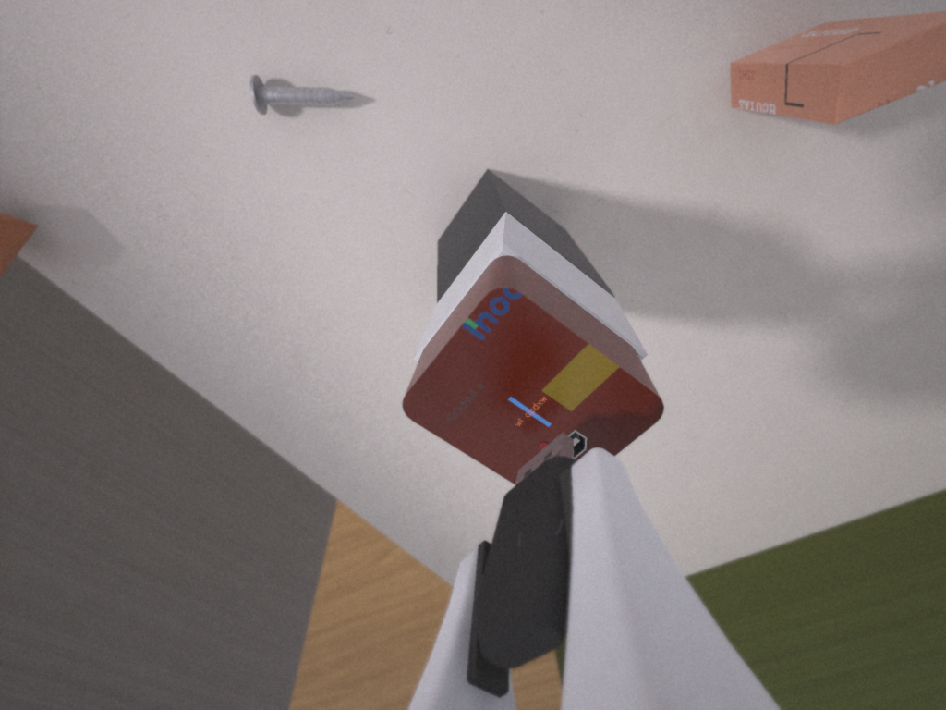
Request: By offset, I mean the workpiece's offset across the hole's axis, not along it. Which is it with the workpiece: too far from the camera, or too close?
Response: Too close to the camera, 6.8 mm.
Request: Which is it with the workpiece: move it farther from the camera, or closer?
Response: Move it farther from the camera, 6.8 mm.
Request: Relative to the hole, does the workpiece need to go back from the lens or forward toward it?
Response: Back from the lens, 6.8 mm.
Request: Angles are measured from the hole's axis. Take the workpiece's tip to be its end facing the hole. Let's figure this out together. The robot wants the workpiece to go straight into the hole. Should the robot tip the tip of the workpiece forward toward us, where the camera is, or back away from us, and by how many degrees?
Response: Forward toward us, 3 degrees.
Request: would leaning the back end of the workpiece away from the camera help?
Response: yes
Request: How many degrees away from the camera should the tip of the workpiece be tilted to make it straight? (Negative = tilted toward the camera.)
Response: -3°
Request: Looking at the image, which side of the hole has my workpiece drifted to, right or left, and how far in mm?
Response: Left, 2.6 mm
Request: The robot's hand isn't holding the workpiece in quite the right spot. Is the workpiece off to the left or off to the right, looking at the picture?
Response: It's off to the left.
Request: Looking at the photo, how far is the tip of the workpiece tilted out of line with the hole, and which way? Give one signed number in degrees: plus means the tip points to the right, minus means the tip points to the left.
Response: 9°
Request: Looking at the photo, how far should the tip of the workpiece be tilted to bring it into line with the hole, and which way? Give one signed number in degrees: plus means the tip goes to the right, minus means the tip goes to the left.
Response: -9°
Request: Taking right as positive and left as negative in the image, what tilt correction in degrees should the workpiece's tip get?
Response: -9°
